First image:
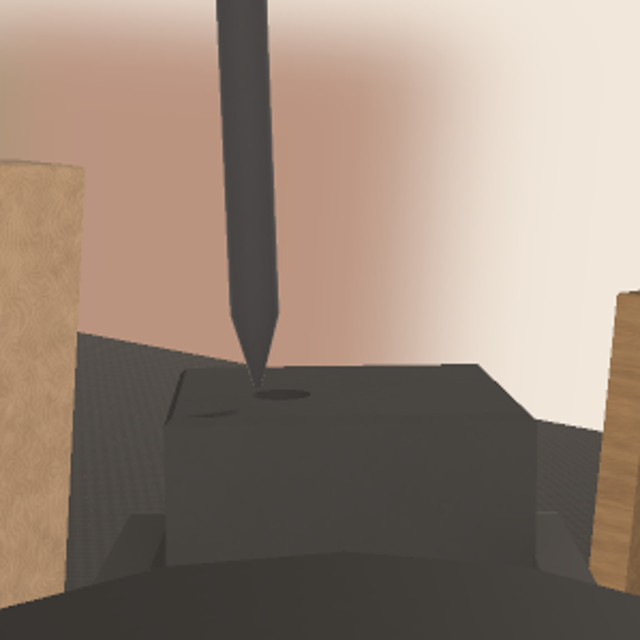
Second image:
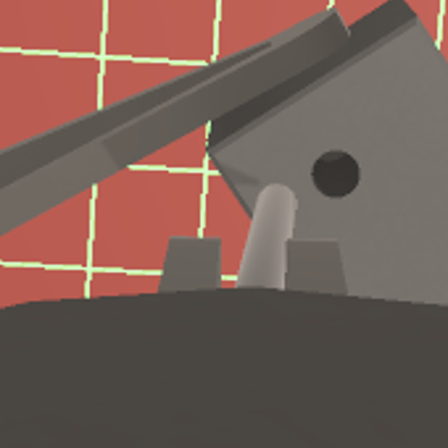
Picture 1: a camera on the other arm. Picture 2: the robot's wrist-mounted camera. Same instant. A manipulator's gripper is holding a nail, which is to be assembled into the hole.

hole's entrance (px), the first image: x=281, y=394
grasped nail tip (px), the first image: x=257, y=386
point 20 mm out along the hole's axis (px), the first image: x=278, y=152
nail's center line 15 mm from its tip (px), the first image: x=249, y=196
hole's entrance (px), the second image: x=335, y=174
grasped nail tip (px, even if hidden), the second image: x=279, y=191
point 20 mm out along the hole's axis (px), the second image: x=344, y=217
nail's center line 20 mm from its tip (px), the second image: x=270, y=235
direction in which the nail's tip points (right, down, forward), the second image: [0.04, -0.11, 0.99]
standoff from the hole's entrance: 0.17 cm
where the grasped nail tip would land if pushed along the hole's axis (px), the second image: x=278, y=188
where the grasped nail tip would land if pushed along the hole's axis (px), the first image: x=257, y=407

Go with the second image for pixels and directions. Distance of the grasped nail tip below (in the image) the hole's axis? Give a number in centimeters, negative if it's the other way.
0.14

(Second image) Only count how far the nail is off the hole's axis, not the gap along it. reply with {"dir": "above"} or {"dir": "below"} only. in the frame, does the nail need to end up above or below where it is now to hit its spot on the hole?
{"dir": "above"}

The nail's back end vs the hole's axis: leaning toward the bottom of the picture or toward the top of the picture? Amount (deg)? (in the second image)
0°

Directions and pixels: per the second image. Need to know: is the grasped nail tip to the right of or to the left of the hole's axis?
left

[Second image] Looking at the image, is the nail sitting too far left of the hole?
Yes

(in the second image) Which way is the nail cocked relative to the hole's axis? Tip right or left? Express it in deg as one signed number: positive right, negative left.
3

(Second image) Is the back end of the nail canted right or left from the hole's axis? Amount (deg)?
3° left
